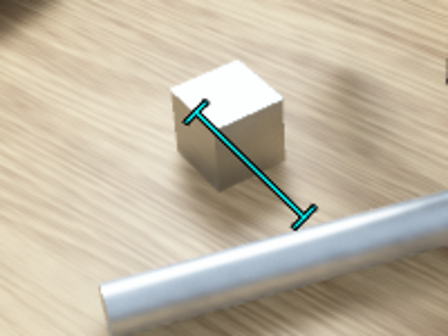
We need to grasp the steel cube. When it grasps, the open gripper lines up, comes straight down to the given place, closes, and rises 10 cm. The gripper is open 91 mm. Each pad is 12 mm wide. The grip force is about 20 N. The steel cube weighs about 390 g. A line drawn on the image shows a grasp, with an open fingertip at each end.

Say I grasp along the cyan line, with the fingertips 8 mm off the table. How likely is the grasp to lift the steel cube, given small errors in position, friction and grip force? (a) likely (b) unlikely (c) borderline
a
